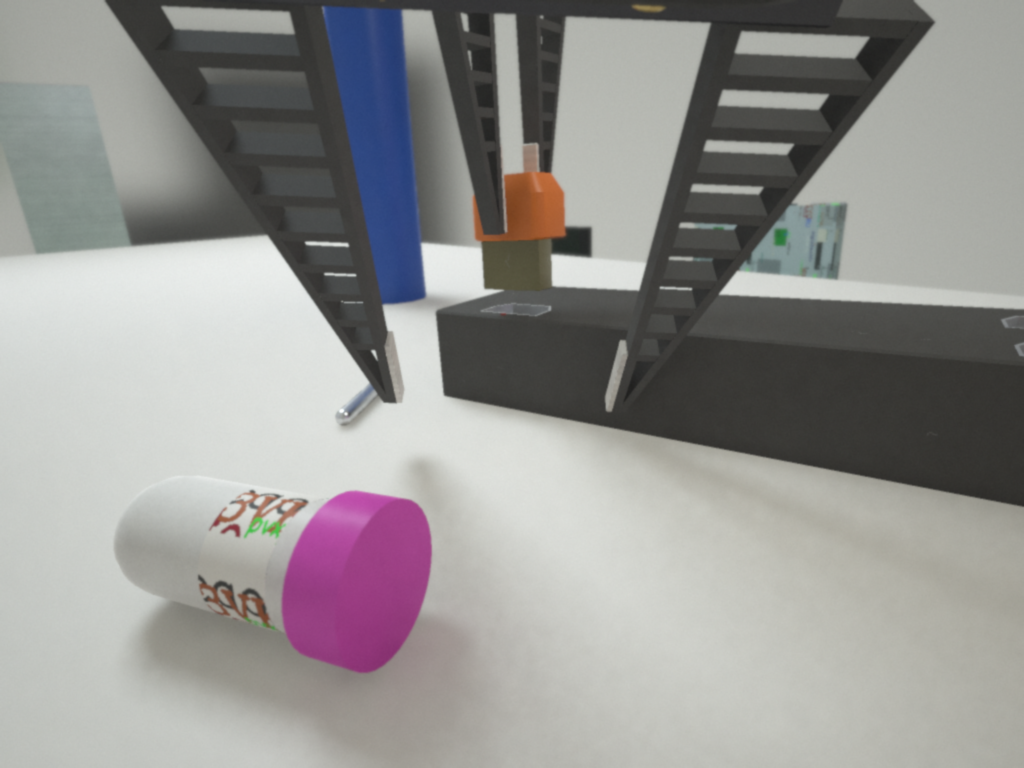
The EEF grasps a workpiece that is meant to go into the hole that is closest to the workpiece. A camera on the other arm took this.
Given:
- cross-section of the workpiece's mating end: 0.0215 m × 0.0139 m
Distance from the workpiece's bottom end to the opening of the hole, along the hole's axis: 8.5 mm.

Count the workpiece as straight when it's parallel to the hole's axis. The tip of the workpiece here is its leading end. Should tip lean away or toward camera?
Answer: away

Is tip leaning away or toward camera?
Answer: toward

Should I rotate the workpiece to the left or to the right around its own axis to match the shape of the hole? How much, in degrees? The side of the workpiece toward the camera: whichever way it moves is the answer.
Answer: Left, 2°

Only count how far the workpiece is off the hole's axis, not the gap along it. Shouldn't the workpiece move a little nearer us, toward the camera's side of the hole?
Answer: No

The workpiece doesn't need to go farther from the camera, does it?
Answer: Yes, it does.

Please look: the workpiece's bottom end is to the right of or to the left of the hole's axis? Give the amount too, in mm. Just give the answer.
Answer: Right, 1.2 mm
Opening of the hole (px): (519, 309)
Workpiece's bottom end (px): (522, 287)
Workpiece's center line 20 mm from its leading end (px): (519, 225)
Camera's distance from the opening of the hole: 20.4 cm
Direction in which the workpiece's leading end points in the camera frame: [0.05, 0.96, 0.28]
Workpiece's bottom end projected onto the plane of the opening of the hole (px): (523, 312)
